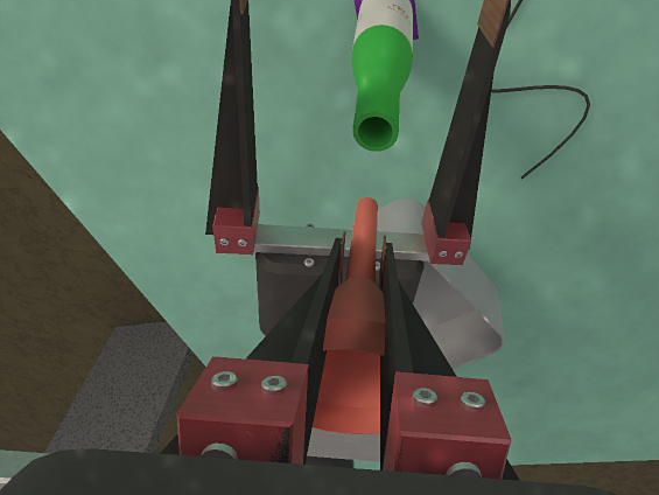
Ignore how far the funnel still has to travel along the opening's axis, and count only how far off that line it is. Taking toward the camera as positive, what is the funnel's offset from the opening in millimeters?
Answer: -17 mm

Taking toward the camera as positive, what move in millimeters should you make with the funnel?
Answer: 17 mm
